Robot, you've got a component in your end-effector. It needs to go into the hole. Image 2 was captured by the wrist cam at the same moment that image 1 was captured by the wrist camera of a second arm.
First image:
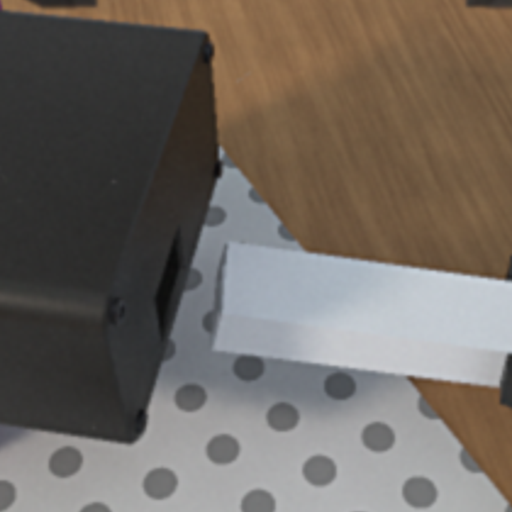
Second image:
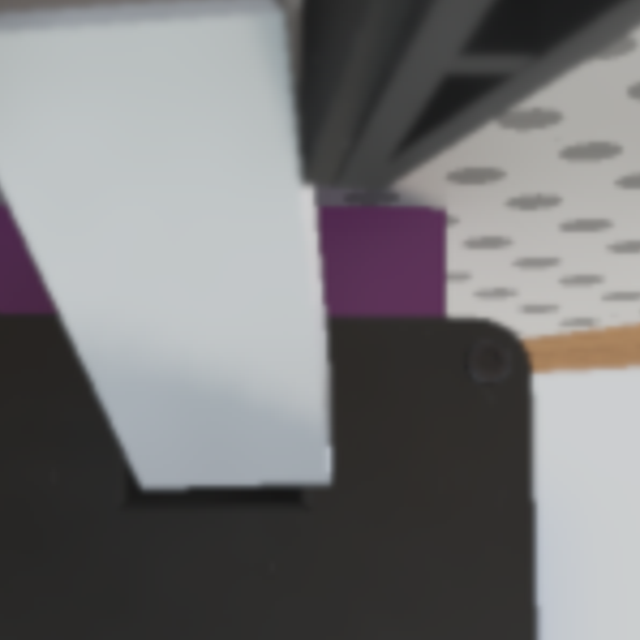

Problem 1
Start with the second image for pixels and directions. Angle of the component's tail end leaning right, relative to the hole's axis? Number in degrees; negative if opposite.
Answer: -8.4

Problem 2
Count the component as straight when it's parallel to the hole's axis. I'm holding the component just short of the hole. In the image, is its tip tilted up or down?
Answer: Down

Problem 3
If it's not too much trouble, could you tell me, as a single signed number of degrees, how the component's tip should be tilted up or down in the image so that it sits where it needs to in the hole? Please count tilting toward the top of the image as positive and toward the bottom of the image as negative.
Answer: +11.8°

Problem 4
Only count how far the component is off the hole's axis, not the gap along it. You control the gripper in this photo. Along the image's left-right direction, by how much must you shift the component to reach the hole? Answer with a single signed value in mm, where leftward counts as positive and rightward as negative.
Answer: +1.6 mm

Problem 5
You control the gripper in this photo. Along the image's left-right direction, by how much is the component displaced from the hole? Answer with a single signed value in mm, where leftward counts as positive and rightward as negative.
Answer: -1.6 mm
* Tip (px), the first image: (217, 294)
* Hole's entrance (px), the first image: (170, 282)
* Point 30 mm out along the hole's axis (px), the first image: (300, 300)
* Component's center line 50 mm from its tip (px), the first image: (430, 324)
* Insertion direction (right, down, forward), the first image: [-0.98, -0.12, 0.13]
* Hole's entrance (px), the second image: (215, 434)
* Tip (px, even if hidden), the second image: (235, 422)
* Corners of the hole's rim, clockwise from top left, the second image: (127, 368), (304, 370), (304, 501), (125, 499)
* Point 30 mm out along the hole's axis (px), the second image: (231, 393)
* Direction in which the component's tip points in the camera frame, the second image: [0.15, 0.32, 0.94]
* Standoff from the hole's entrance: 1.13 cm
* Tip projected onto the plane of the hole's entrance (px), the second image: (229, 435)
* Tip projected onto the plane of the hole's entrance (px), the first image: (168, 288)
